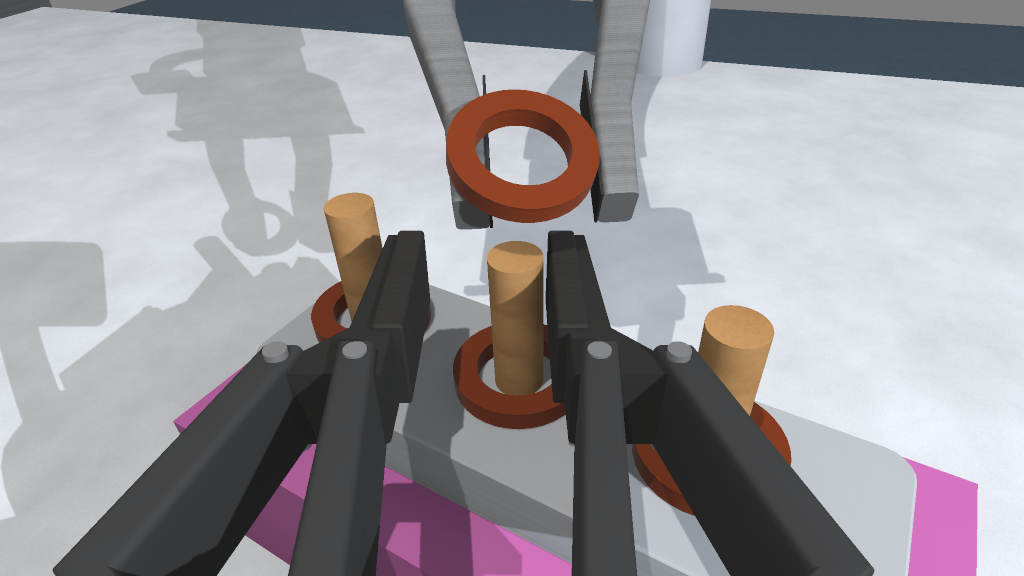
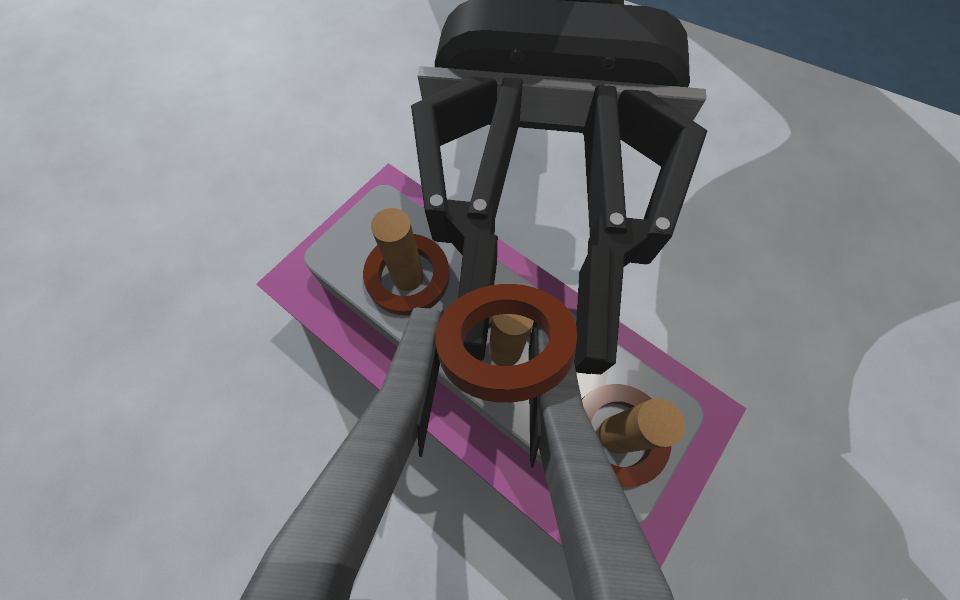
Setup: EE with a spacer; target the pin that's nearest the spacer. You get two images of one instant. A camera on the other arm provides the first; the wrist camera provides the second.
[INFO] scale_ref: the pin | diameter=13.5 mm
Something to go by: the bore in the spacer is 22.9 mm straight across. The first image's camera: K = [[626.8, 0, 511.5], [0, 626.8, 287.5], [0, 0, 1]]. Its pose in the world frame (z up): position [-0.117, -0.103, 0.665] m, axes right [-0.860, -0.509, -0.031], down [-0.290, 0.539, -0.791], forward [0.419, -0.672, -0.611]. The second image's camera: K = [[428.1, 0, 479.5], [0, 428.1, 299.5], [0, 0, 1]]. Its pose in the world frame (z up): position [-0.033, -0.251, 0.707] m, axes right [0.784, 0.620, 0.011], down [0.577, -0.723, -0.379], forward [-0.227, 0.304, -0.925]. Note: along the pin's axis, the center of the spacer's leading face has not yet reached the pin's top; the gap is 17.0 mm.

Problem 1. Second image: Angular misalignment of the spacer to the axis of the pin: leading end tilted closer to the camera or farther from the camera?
closer
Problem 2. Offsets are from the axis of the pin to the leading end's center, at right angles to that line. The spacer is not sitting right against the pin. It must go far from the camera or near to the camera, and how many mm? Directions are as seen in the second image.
Far from the camera, by 15.4 mm.
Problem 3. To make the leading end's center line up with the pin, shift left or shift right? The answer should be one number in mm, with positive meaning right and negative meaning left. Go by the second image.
+0.2
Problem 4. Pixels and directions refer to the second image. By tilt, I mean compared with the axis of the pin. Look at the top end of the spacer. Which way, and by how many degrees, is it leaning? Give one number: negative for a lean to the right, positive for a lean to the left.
+11°
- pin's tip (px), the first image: (515, 256)
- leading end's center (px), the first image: (520, 161)
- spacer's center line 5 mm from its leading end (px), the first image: (523, 147)
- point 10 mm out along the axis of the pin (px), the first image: (513, 220)
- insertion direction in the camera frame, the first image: [0.03, 0.79, 0.61]
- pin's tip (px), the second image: (513, 314)
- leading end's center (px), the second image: (506, 344)
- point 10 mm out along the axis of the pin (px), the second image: (516, 302)
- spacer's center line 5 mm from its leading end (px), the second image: (505, 332)
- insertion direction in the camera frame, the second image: [-0.01, 0.38, 0.93]
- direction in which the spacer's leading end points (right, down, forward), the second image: [0.08, 0.73, 0.68]
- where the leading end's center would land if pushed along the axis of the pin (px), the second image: (502, 360)
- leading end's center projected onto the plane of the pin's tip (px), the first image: (522, 222)
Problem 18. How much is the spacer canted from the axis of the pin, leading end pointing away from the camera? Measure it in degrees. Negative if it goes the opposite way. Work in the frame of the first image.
+24
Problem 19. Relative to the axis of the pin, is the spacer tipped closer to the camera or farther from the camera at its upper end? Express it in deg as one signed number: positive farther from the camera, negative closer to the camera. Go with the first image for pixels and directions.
-24
